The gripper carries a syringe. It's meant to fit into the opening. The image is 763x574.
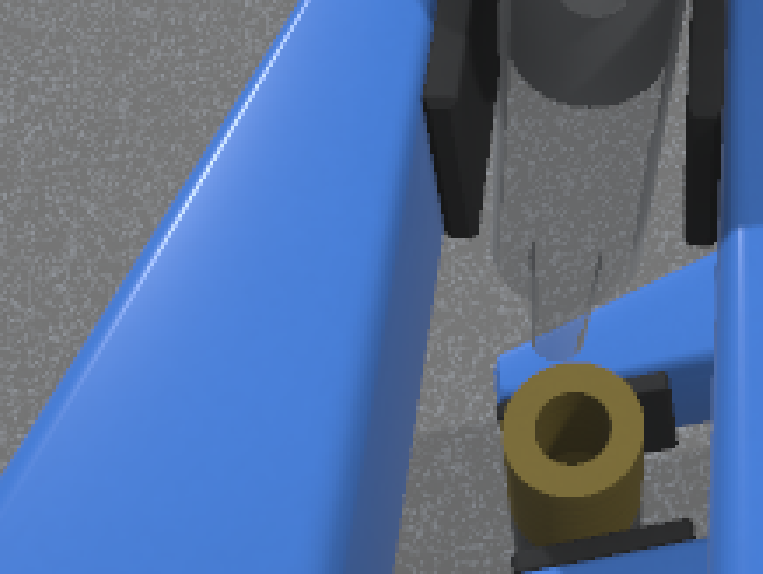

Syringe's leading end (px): (557, 335)
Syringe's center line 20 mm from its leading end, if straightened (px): (552, 217)
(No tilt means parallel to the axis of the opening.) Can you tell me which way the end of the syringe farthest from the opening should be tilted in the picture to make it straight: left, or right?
Left
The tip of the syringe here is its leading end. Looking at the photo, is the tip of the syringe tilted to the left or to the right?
To the left.
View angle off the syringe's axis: 26°
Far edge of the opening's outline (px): (571, 391)
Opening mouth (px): (573, 427)
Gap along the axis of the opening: 21 mm
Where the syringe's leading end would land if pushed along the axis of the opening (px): (562, 440)
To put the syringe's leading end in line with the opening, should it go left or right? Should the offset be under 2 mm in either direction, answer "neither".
neither
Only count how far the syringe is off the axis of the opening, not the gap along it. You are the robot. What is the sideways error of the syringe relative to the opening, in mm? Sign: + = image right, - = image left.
-1 mm
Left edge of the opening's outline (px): (534, 430)
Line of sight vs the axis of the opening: 24°
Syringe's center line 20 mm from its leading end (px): (570, 219)
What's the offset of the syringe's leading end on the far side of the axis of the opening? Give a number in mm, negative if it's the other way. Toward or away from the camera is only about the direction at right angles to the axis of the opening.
-1
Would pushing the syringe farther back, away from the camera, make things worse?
No
